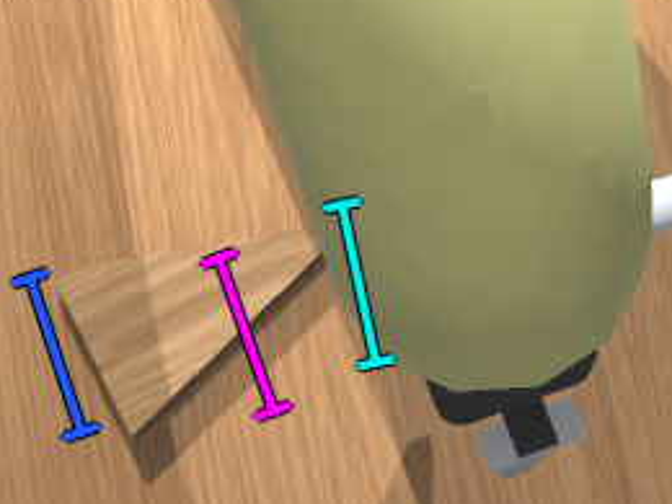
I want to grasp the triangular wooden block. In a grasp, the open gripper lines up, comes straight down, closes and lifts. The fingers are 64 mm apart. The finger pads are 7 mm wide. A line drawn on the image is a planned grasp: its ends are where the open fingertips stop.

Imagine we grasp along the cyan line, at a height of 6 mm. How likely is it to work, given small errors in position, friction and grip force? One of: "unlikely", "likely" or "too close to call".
likely
